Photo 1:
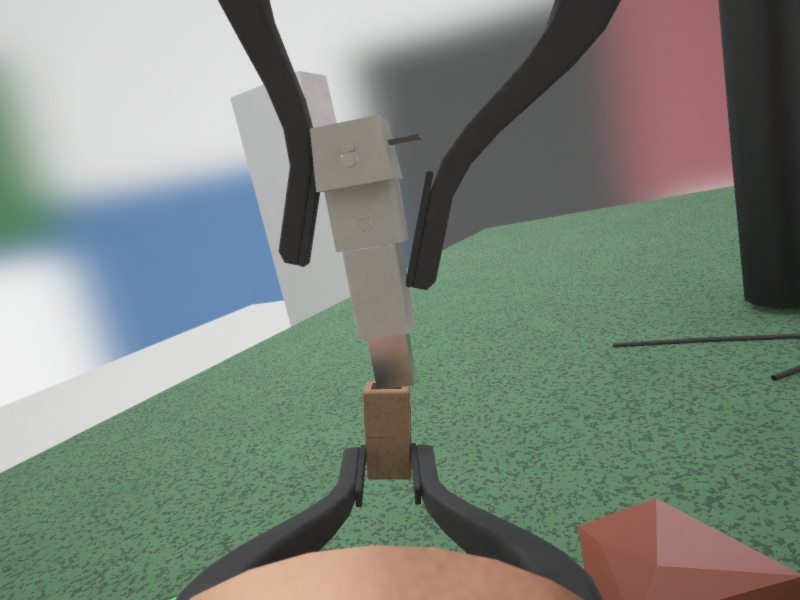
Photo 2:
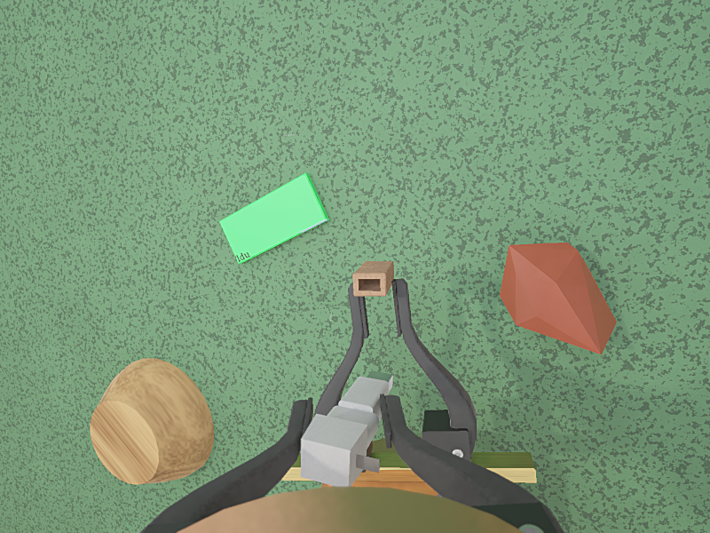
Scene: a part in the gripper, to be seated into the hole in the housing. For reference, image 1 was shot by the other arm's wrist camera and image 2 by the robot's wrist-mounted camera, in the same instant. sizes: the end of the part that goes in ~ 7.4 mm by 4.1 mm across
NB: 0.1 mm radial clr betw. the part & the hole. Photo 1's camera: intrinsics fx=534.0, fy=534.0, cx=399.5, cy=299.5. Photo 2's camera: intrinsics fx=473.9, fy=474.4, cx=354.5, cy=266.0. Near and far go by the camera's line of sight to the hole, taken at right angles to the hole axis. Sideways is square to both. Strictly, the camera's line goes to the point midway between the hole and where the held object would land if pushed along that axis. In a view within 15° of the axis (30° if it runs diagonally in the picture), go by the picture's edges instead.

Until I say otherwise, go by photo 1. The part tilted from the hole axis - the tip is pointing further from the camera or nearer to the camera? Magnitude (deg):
1° nearer
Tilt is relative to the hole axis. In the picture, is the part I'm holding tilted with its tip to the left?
No
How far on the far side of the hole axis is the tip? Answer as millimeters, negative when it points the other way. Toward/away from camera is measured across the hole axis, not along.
-29.3
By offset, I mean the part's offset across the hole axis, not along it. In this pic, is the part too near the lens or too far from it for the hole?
Too near
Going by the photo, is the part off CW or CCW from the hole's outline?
It's off 5° CW.
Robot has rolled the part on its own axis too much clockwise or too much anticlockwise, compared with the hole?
clockwise
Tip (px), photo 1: (397, 383)
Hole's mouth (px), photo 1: (386, 386)
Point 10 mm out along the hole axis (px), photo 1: (385, 348)
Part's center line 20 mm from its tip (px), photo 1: (379, 285)
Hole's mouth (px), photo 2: (369, 284)
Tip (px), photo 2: (382, 378)
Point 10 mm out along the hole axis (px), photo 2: (364, 291)
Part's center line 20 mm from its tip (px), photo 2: (363, 405)
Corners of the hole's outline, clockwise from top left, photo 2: (358, 278), (380, 278), (380, 291), (358, 291)
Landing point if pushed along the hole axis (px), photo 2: (386, 364)
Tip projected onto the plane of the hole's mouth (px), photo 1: (399, 437)
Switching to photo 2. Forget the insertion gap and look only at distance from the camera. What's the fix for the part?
Move it toward the camera.
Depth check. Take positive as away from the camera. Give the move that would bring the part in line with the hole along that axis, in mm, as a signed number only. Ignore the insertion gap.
-23.6
